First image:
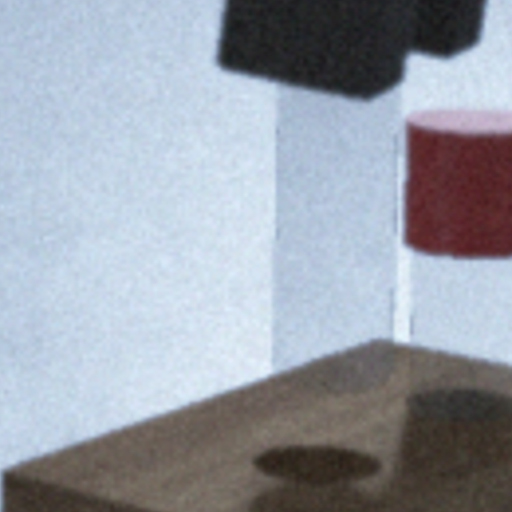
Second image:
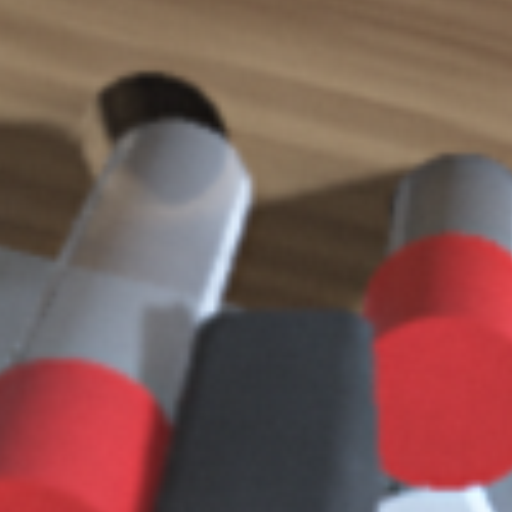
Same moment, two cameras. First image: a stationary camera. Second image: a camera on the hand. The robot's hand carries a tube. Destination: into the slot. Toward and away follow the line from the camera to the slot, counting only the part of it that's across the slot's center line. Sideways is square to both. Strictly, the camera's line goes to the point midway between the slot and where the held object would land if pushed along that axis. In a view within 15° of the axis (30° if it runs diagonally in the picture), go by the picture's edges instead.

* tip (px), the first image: (332, 378)
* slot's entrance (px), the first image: (317, 463)
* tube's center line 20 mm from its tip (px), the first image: (337, 135)
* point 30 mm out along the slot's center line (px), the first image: (324, 95)
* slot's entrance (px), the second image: (154, 140)
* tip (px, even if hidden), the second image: (177, 182)
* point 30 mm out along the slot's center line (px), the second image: (58, 355)
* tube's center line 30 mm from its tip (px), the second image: (83, 419)
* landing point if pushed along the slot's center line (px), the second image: (193, 143)
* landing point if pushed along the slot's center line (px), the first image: (330, 454)

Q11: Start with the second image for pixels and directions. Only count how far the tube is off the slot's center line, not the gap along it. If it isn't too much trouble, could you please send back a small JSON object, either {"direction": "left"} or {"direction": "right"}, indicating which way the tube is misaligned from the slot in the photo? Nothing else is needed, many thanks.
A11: {"direction": "right"}
